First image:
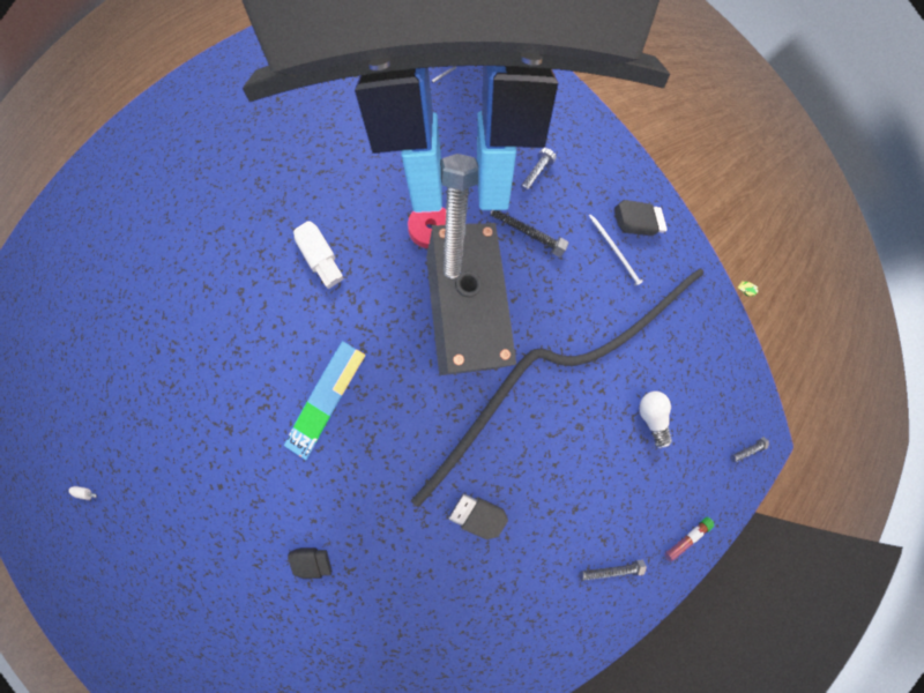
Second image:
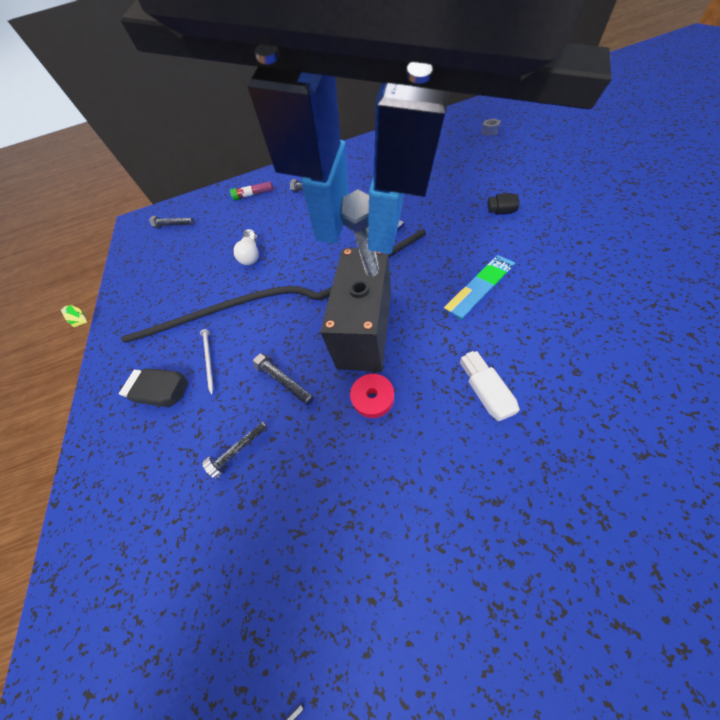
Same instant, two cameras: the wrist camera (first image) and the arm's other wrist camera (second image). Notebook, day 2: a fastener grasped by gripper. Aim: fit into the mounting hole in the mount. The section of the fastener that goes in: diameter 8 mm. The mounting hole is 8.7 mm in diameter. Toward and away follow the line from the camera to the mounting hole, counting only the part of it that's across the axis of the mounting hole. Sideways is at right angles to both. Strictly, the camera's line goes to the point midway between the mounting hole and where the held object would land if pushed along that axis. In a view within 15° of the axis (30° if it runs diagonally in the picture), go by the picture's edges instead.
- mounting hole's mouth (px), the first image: [469, 283]
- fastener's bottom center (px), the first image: [451, 271]
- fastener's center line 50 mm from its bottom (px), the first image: [458, 178]
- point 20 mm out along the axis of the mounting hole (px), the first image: [477, 270]
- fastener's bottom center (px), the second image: [372, 270]
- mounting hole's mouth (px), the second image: [358, 287]
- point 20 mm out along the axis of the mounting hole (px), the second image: [354, 261]
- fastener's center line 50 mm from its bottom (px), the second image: [358, 216]
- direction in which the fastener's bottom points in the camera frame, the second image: [0.15, 0.13, 0.98]
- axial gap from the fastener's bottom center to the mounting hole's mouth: 14.6 mm
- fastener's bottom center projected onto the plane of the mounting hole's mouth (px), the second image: [374, 288]
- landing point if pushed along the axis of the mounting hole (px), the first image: [448, 281]
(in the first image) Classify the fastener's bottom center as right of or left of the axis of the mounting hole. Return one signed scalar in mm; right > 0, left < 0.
-9.6
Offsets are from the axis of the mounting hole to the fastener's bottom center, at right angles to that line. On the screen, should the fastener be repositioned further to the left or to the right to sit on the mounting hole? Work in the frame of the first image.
It should be repositioned further to the right.
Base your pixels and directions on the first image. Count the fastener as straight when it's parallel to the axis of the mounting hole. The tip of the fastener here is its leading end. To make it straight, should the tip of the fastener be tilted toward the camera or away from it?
The tip should be tilted 18.6° away from the camera.
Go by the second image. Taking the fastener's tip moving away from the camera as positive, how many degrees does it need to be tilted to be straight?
-22.6°
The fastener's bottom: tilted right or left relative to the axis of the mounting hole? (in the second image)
right
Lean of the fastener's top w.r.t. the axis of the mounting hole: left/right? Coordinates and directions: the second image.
left
